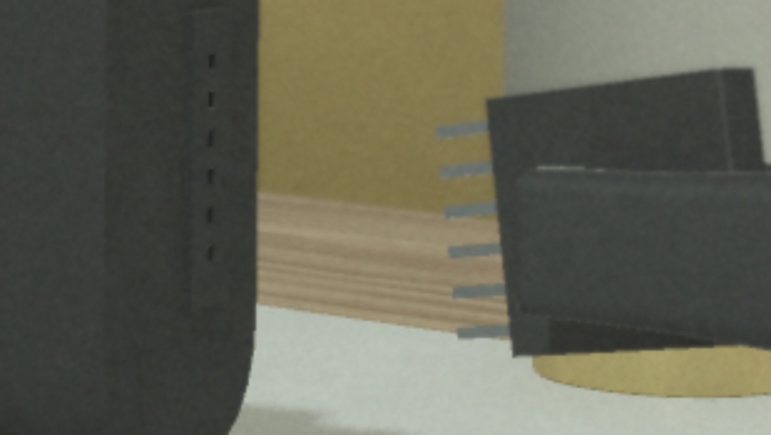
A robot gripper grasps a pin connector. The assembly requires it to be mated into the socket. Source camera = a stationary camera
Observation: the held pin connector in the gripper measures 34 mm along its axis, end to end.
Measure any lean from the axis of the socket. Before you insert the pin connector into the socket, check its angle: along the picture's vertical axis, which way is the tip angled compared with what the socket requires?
Down

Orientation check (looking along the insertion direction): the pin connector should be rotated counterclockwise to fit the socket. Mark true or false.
True

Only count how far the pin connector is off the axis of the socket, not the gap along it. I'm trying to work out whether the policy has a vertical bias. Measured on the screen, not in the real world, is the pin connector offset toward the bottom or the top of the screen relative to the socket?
Bottom

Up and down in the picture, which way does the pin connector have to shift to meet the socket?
Up

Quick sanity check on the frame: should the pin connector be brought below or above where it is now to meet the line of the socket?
Above

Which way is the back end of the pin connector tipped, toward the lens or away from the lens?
Toward the lens

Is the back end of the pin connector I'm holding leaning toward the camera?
Yes.

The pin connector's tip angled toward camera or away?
away

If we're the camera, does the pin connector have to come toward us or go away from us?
toward us

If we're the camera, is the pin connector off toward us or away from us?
away from us
